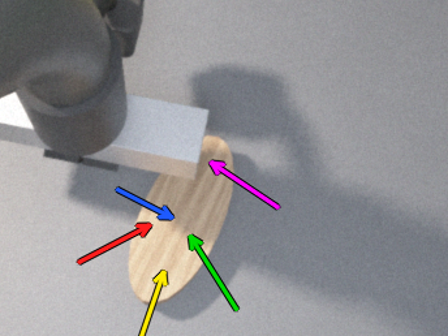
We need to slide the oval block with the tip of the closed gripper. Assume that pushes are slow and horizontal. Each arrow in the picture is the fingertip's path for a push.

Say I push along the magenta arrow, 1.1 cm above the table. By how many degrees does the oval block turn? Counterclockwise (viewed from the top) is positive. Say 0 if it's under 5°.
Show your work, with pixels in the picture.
The push goes from (277, 207) to (211, 163).
In the picture, it goes mostly left.
The center of mass is at (181, 221).
The push's line passes above the center of mass.
Pushing left, above the center of mass, turns it counterclockwise.
Answer: 23
